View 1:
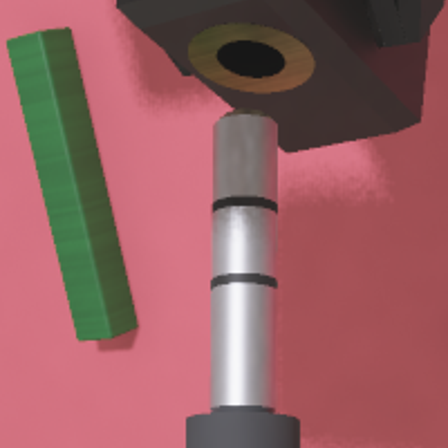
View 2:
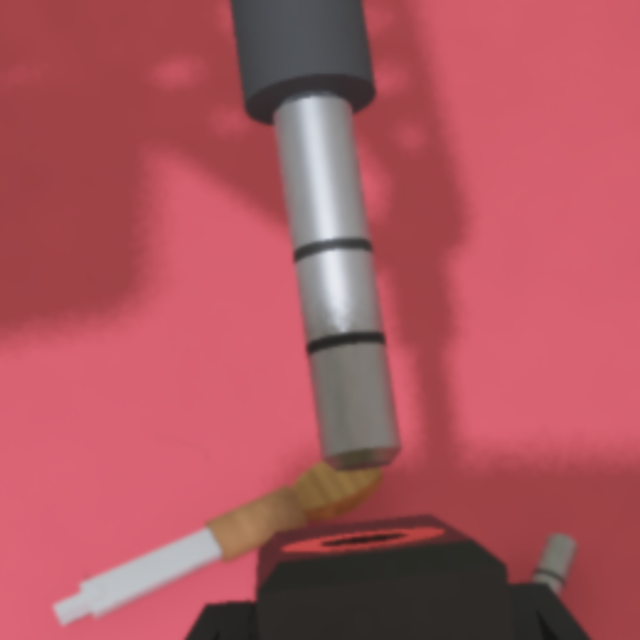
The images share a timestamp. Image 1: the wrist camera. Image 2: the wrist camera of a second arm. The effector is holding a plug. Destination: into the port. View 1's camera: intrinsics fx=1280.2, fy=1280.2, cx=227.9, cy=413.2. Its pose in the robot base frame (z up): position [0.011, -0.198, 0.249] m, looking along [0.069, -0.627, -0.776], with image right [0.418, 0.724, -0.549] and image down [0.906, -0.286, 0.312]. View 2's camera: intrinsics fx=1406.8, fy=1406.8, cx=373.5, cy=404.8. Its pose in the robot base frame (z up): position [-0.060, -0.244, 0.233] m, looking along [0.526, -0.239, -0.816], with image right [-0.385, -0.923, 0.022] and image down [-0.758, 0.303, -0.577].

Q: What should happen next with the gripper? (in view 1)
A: Swing the plug's tail end 7° to the left and 7° nearer to the camera, pivoting on its leading end. Shift the plug 1 mm nearer to the camera. Then push it straight in.
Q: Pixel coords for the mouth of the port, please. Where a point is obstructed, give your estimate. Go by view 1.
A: (251, 59)
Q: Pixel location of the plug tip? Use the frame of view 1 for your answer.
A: (245, 117)
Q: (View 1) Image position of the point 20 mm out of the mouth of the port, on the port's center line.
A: (225, 247)
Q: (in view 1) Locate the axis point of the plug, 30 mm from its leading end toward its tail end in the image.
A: (242, 419)
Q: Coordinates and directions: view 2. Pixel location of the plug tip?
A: (363, 466)
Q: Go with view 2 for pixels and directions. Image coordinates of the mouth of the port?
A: (363, 540)
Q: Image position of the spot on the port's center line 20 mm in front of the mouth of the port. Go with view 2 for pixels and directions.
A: (335, 279)
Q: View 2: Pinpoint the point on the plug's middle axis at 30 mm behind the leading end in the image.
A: (310, 101)
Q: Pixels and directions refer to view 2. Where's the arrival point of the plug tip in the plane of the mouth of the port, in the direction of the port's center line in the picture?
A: (371, 537)
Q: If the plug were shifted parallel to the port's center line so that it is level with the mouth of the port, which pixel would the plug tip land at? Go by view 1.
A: (252, 67)
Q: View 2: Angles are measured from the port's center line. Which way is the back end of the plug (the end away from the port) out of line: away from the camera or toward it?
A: Away from the camera
